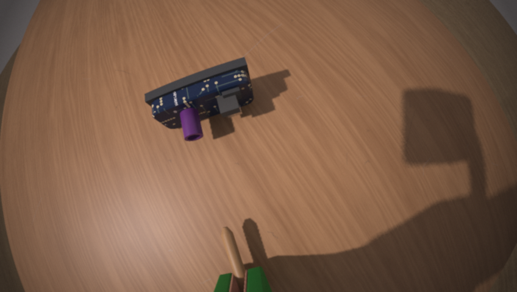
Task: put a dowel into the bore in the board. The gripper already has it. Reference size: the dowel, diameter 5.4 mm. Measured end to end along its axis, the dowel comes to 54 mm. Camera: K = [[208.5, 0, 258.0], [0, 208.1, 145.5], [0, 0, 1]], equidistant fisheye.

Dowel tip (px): (224, 227)
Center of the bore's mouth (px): (193, 137)
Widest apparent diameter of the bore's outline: 13 px
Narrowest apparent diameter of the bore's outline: 5 px
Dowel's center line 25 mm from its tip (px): (241, 278)
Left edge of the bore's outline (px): (187, 138)
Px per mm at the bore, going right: 2.2
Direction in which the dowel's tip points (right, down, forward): [-0.29, -0.93, 0.24]
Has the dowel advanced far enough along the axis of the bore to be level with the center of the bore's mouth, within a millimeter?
No
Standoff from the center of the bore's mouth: 42 mm
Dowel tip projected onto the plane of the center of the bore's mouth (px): (201, 137)
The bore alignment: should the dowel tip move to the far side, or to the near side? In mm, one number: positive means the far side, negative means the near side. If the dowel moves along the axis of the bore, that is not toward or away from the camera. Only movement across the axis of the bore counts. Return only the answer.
-2
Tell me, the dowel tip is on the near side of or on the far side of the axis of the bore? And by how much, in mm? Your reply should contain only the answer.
Far side, 2 mm
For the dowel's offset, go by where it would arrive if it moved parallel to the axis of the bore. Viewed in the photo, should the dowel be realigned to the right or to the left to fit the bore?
Left
